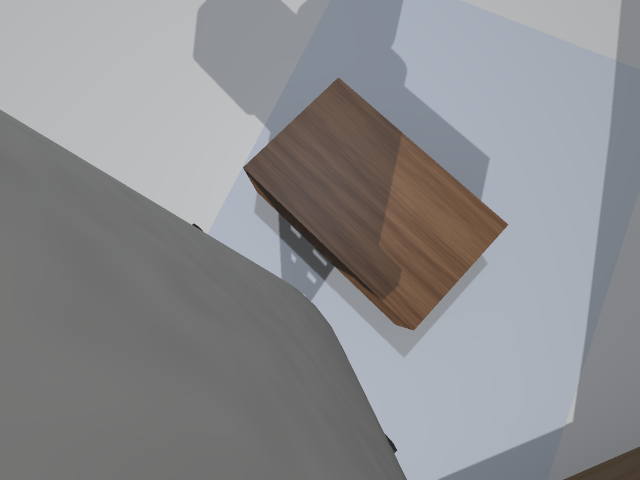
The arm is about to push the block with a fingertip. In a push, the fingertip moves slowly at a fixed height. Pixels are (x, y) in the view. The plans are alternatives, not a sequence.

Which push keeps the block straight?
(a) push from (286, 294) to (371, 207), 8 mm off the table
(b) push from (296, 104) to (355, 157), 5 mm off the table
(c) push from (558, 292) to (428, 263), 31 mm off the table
(a)

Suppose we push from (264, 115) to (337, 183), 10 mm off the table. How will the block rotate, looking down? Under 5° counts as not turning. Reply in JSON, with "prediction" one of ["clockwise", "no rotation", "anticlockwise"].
{"prediction": "no rotation"}

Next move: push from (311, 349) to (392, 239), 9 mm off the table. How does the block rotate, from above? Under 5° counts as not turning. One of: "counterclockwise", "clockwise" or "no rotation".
counterclockwise

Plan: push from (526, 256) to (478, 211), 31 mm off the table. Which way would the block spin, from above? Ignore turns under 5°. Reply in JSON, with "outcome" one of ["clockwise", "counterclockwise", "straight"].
{"outcome": "counterclockwise"}

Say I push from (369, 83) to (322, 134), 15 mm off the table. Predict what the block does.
It slides, and turns counterclockwise by about 15° (seen from above).

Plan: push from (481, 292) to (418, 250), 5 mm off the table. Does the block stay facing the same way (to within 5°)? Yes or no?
Yes

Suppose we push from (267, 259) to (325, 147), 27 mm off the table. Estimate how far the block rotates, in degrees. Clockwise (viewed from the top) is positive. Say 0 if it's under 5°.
32

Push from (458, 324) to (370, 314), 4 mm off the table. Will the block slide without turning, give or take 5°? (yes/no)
no

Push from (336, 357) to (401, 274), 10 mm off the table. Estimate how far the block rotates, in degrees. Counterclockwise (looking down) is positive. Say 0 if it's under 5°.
15

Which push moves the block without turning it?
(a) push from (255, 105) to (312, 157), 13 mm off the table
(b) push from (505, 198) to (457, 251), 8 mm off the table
(a)
